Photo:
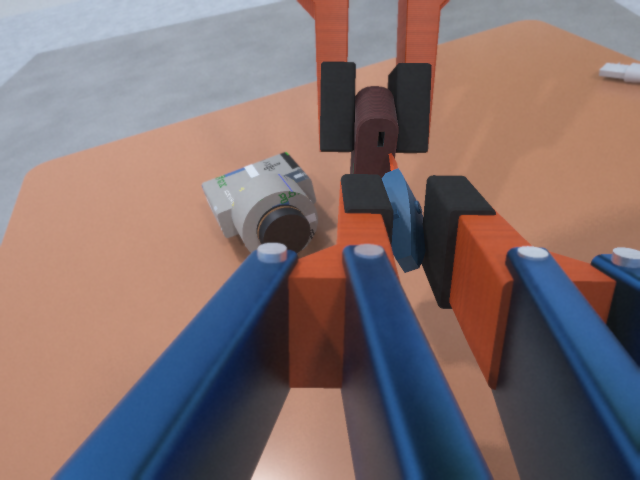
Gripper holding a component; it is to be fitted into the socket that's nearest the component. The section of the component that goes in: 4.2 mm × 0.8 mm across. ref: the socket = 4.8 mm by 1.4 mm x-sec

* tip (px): (392, 158)
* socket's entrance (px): (381, 139)
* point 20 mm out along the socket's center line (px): (386, 185)
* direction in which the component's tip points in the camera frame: [0.00, -0.71, 0.70]
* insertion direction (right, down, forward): [0.00, -0.71, 0.70]
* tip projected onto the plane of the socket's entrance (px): (392, 156)

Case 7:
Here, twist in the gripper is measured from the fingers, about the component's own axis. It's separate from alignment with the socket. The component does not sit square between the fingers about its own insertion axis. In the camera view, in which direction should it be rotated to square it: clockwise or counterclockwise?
Clockwise

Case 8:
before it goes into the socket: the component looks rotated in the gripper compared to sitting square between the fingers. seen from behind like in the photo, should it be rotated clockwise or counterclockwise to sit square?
clockwise

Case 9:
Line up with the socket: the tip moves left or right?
left

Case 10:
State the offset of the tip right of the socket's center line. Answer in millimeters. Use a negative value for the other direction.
+3

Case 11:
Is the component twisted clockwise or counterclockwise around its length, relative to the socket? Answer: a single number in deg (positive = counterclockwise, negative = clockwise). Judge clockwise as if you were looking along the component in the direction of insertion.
+29

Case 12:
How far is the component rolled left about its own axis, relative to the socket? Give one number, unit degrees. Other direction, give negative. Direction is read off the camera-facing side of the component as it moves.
+29

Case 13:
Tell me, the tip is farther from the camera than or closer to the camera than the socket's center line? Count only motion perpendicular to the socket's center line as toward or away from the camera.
farther

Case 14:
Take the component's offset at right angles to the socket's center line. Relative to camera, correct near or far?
Near
